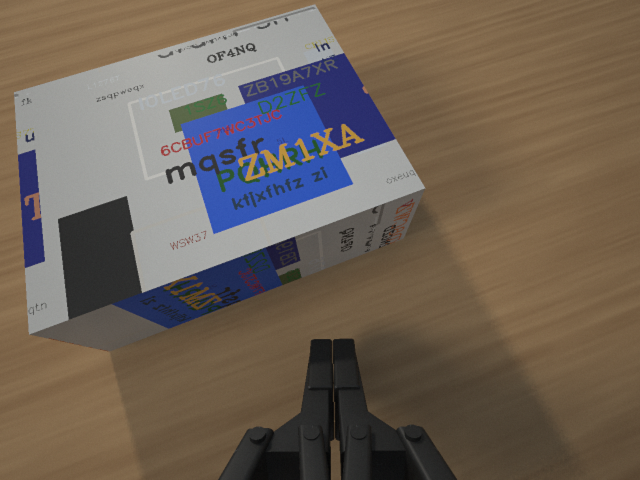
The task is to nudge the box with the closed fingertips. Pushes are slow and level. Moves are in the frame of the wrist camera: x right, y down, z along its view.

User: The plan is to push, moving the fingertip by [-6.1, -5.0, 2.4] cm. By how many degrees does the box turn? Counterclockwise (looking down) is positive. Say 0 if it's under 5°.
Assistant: -20

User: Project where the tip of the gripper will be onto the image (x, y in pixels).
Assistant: [203, 241]

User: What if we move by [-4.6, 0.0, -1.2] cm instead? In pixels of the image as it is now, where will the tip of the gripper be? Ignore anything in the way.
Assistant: [211, 373]
